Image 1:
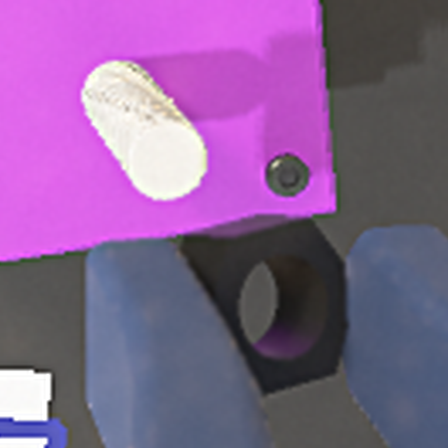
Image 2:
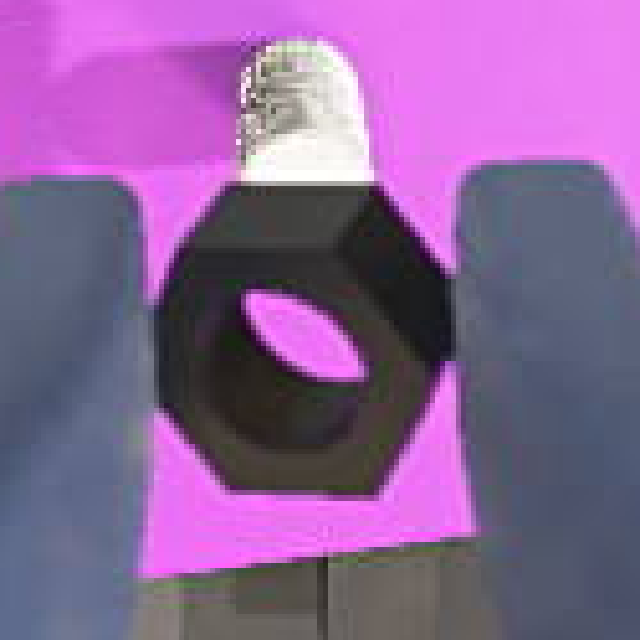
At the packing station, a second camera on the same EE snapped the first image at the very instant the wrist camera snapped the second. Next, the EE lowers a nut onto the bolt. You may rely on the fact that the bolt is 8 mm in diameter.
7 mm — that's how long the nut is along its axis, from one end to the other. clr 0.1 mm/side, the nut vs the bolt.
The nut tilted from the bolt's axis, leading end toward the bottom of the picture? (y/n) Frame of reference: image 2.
no
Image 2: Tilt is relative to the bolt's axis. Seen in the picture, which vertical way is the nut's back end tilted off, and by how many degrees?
Down, 14°
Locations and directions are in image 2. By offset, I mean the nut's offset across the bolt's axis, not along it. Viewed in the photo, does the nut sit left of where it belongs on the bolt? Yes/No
No
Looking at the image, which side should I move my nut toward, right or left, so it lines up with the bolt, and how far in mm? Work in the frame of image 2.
Left, 1 mm
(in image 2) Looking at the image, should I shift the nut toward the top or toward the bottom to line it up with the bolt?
Shift it toward the bottom of the image.
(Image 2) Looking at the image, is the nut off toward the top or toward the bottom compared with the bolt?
It's off toward the top of the image.
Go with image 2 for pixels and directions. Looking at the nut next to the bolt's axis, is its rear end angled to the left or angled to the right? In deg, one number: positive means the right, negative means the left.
-20
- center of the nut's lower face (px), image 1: x=234, y=299
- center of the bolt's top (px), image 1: x=168, y=161
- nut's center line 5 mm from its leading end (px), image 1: x=270, y=304
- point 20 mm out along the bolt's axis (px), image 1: x=215, y=223
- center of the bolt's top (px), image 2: x=303, y=200
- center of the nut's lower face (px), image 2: x=327, y=301
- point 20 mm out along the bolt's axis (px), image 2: x=308, y=301
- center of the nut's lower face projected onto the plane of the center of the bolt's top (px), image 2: x=317, y=146
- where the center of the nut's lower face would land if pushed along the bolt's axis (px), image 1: x=159, y=192
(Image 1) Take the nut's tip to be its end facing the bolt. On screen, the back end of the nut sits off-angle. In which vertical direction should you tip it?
Down
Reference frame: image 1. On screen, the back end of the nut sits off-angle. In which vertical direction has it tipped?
Up
